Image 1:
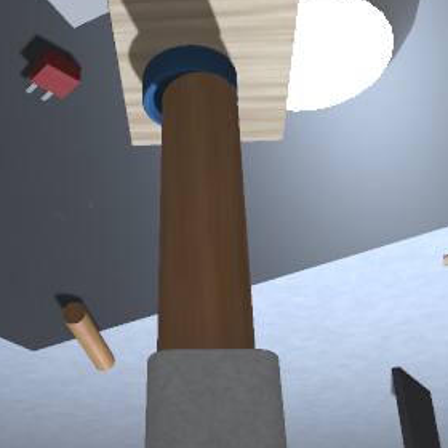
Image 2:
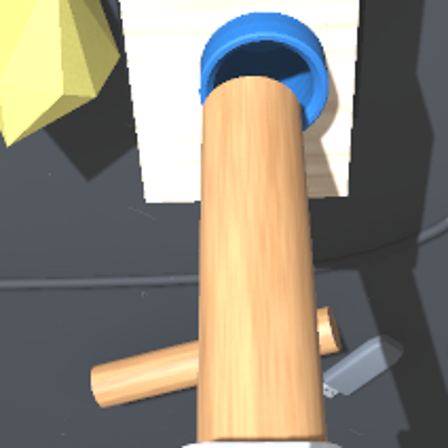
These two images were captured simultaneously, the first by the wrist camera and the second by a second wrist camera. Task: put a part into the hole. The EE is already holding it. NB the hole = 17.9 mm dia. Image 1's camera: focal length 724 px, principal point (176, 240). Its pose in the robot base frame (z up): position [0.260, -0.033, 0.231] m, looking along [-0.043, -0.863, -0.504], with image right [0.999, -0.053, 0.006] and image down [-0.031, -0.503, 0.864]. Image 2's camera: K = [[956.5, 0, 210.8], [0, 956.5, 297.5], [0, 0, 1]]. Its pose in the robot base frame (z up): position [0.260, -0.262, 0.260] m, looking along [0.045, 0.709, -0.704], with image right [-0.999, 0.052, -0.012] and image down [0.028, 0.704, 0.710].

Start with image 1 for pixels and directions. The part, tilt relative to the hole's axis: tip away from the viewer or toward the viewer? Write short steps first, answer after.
Tip at (199, 101)
50 mm back along its center line: (204, 277)
If it were straight, that would be at (205, 293)
The difference has a component of 14.5 px toward the viewer
At about 2.28 px/mm, that's 14.5 / 2.28 = 6.4 mm
Its back end leans asin(6.4 / 50) = 7° that way, so its tip points away from the viewer
=> away
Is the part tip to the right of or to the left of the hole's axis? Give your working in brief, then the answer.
Tip at (199, 101), hole at (190, 103)
Gap along the axis ≈ 2.5 mm
Pushed straight in, it lands at (199, 93)
Its miss has a component of 9.7 px to the right
Scale that way ≈ 4.2 px/mm
Offset = 9.7 / 4.2 = 2.3 mm
=> right
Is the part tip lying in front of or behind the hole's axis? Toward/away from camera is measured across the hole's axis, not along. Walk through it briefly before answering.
Image 1: tip at (199, 101), hole at (190, 103)
Image 2: tip at (251, 115), hole at (263, 92)
Let g be the gap along the axis, d the offset away from image 1's camera, and s the offset to the right in image 1
s ≈ 2.3 mm
In image 1 it looks -0.2 mm out along the axis: 0.76 g + 0.66 d - 0.01 s = -0.2
In image 2 it looks 3.9 mm out along the axis: 0.55 g - 0.84 d - 0.03 s = 3.9
Solving: g = 2.5 mm, d = -3.1 mm
=> in front
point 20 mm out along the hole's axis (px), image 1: (191, 171)
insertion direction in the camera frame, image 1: [-0.01, -0.86, 0.50]
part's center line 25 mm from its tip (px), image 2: (254, 220)
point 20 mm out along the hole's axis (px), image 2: (267, 160)
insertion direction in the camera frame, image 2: [0.01, -0.71, 0.70]
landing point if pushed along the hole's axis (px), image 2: (251, 107)
